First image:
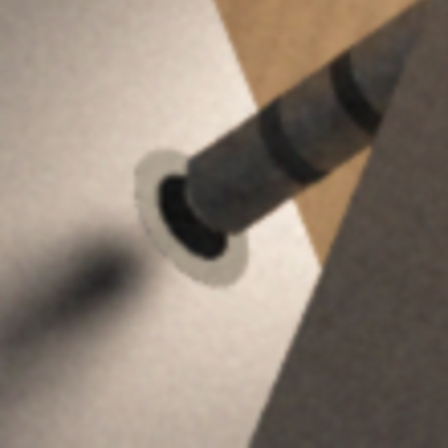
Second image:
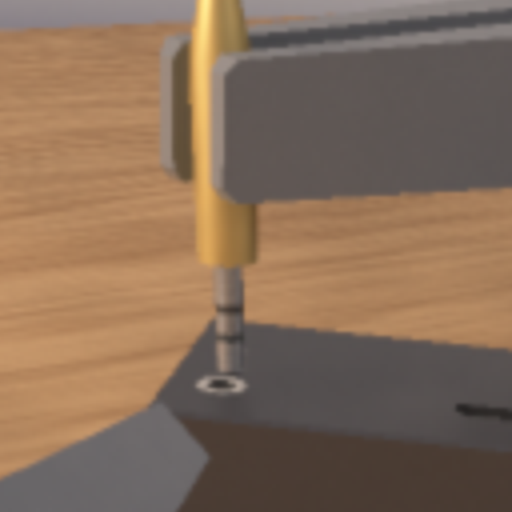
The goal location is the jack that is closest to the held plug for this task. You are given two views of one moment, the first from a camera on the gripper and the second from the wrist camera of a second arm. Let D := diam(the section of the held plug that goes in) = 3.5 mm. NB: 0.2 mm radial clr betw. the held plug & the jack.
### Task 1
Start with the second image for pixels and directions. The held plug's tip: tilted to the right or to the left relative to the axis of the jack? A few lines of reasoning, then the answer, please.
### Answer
Tip at (231, 372)
30 mm back along its center line: (223, 122)
If it were straight, that would be at (233, 124)
The difference has a component of 10.3 px to the left
At about 8.58 px/mm, that's 10.3 / 8.58 = 1.2 mm
Its back end leans asin(1.2 / 30) = 2° that way, so its tip points to the right
So: right

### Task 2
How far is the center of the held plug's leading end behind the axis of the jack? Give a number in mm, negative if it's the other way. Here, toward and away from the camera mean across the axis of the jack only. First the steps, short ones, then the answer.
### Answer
The second image: tip at (231, 372), jack at (221, 385)
The first image: tip at (207, 201), jack at (191, 217)
Let g be the gap along the axis, d the offset away from the second image's camera, and s the offset to the right in the second image
s ≈ 1.2 mm
In the second image it looks 1.6 mm out along the axis: 0.95 g + 0.32 d = 1.6
In the first image it looks -0.1 mm across the axis (down is positive): 0.97 d - 0.23 s = -0.1
Solving: g = 1.6 mm, d = 0.2 mm
So: 0.2

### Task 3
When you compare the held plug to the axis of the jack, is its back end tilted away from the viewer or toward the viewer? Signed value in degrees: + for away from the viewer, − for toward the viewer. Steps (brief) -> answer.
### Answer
Tip at (231, 372)
30 mm back along its center line: (223, 122)
If it were straight, that would be at (233, 124)
The difference has a component of 1.4 px away from the viewer
At about 1.86 px/mm, that's 1.4 / 1.86 = 0.8 mm
Its back end leans asin(0.8 / 30) = 2° that way, so its tip points toward the viewer
So: 2
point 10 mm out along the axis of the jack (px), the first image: (381, 76)
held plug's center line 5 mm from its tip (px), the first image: (306, 133)
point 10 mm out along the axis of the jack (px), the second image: (222, 306)
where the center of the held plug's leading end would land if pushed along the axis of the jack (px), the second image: (231, 385)
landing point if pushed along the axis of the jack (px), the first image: (175, 224)
